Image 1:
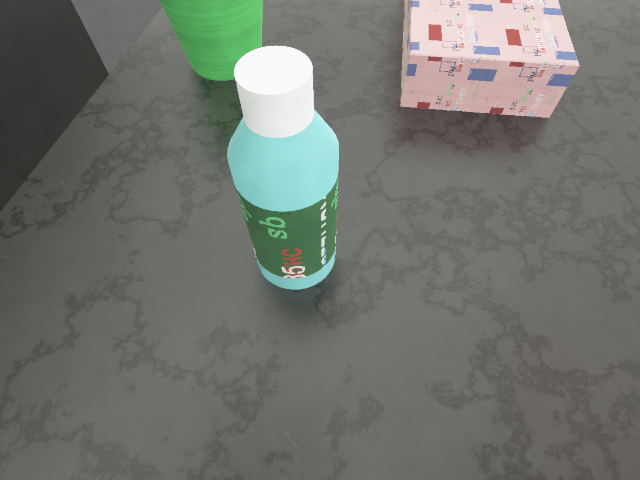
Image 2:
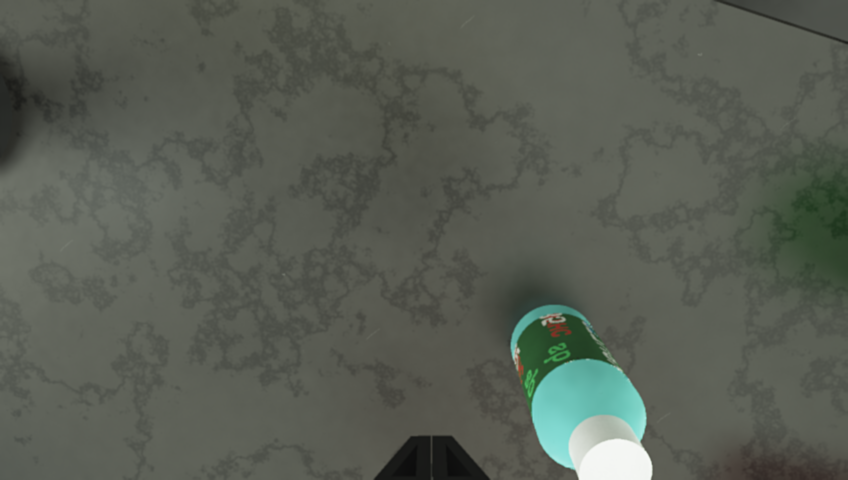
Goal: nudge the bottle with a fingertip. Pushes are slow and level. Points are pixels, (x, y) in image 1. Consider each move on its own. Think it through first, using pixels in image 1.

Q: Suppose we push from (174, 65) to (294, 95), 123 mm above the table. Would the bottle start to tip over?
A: Center of mass: (289, 198)
The push is 123 mm up, and the edge of the base is 24 mm past the center of mass.
Tipping takes table friction over about 0.2, and most tables have more.
Answer: Yes.

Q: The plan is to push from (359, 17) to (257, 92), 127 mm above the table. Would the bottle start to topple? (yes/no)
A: Center of mass: (289, 198)
The push is 127 mm up, and the edge of the base is 24 mm past the center of mass.
Tipping takes table friction over about 0.2, and most tables have more.
Answer: yes
